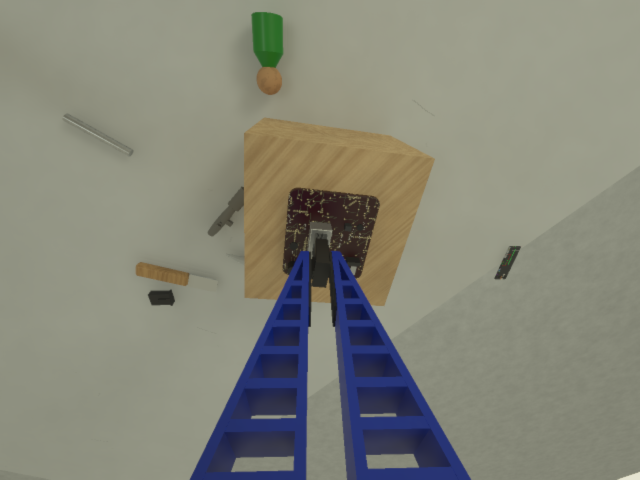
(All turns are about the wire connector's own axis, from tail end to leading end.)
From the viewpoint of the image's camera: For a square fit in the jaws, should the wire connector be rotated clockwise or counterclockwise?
counterclockwise
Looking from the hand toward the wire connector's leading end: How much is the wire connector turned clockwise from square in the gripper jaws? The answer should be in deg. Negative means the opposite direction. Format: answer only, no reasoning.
+7
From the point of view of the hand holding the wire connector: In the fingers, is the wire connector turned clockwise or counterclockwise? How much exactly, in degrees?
clockwise, 7 deg
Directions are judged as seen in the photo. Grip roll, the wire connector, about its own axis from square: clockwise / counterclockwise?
clockwise
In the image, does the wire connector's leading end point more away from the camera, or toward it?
away
